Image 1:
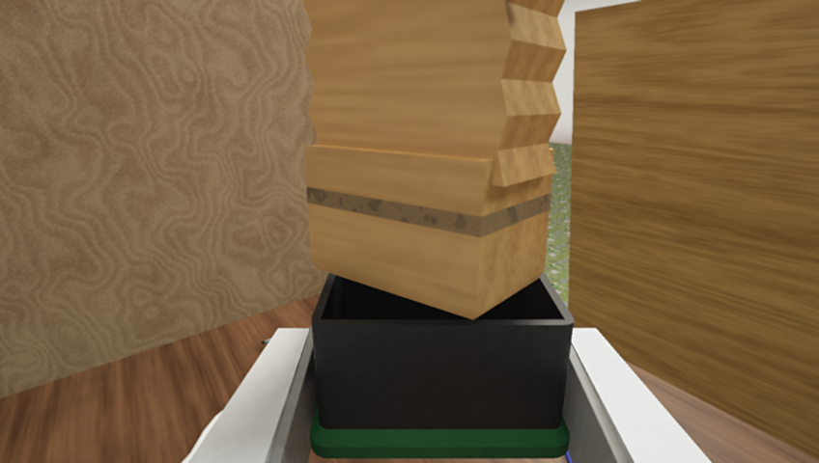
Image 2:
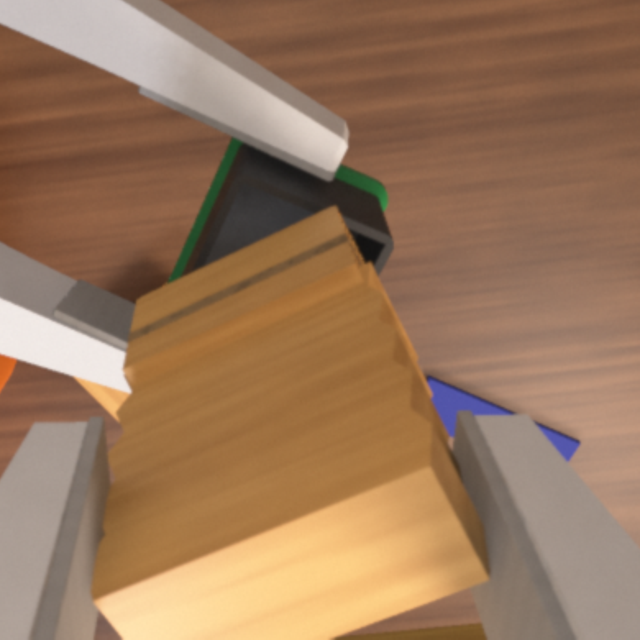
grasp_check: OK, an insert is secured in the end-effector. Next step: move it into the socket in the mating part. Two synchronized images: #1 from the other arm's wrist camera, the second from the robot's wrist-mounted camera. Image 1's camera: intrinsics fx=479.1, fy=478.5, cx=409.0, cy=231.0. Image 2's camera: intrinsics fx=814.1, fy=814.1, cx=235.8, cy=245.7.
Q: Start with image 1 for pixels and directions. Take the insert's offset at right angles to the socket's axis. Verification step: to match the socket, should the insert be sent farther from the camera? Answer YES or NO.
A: YES
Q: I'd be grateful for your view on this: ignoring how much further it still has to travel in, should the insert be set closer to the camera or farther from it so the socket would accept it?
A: farther
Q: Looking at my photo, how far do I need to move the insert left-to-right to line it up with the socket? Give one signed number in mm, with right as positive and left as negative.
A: +2.3 mm
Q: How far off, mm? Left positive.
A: 2.3 mm
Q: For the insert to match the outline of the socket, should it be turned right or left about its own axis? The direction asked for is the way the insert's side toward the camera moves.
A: Right
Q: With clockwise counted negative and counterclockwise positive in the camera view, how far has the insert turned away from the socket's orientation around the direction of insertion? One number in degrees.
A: -39°
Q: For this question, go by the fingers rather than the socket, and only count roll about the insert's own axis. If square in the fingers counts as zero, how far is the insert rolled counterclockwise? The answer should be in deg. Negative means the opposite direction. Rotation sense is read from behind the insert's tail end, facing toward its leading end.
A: 27
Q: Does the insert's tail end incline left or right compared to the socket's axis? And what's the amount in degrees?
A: 0 deg
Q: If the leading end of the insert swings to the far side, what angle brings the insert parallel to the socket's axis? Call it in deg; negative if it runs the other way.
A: 4
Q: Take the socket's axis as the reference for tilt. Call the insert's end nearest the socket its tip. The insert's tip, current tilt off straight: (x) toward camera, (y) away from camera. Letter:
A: x
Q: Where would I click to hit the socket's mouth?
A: (438,284)
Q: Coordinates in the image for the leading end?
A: (424,273)
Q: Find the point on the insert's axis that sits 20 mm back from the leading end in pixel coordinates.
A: (425,146)
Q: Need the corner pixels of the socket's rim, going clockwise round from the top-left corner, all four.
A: (341,258), (527,258), (565,319), (320,319)
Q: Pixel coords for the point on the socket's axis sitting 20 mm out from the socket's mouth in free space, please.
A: (440,163)
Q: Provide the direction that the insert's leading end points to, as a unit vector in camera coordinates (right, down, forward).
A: [0.00, 0.97, 0.26]
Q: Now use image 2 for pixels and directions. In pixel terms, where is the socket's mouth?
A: (265,311)
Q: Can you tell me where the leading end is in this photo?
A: (264,303)
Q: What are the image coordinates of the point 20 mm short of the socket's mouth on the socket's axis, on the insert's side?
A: (262,382)
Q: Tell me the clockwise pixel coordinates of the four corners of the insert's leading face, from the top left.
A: (144,295), (330,207), (383,311), (204,390)
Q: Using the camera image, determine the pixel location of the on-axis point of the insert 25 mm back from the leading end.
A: (273,403)
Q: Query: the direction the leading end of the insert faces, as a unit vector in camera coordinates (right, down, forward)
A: [-0.01, -0.41, 0.91]
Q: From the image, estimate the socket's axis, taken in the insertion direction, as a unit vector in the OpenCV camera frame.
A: [0.05, -0.38, 0.92]
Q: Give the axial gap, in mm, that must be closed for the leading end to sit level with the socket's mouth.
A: 2.5 mm
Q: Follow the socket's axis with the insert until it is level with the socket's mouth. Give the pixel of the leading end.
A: (264,295)
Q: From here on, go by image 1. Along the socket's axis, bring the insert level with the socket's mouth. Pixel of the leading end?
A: (424,288)
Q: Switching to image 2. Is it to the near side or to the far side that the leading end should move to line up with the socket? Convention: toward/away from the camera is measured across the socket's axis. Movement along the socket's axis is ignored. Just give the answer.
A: Far side
